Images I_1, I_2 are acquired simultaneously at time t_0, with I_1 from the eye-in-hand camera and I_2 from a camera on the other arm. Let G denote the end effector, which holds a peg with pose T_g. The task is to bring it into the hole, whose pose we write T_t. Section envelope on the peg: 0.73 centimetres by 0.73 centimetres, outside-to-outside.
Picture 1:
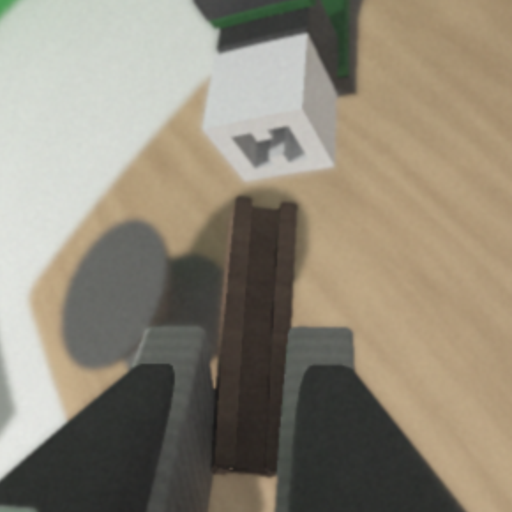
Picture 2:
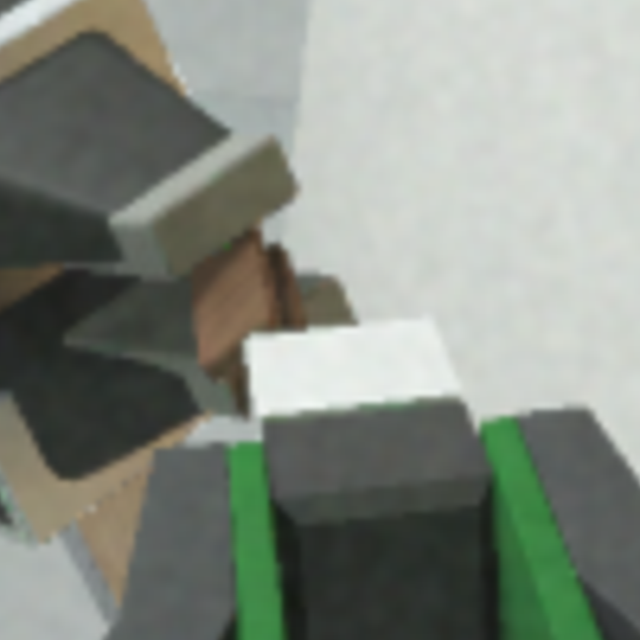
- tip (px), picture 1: (262, 211)
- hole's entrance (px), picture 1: (270, 148)
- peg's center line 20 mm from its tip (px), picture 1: (251, 371)
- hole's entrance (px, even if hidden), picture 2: (344, 411)
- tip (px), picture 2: (261, 374)
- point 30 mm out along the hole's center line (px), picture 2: (307, 274)
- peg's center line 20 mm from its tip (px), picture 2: (245, 288)
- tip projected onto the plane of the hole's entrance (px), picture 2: (274, 445)
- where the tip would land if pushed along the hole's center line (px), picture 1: (270, 121)
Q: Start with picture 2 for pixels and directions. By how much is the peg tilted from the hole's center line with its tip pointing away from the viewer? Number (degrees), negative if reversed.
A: 0.0
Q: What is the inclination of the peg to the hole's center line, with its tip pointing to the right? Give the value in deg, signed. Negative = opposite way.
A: 0.0
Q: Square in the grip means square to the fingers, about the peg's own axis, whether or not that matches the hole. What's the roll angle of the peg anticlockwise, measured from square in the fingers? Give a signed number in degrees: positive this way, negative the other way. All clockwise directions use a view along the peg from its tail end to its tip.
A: -13.9
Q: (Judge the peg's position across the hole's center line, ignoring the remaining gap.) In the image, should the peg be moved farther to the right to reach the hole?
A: Yes
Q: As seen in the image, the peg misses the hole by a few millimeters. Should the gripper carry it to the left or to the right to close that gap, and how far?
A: To the right, 5.9 mm
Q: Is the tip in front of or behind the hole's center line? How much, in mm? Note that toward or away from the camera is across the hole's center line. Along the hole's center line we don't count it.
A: behind, 1.5 mm
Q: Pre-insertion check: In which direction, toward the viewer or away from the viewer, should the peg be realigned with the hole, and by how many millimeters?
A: Toward the viewer, 1.5 mm
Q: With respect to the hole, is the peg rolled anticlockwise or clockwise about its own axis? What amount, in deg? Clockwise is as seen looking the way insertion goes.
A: clockwise, 31.8 degrees
